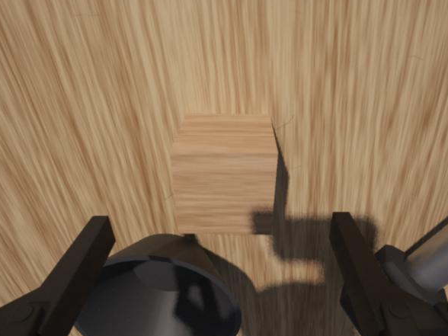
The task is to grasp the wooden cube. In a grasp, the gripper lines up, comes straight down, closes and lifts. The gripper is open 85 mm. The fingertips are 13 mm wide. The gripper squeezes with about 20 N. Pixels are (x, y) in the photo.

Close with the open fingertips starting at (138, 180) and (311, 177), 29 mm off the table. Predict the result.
It's held firmly, and lifts cleanly.
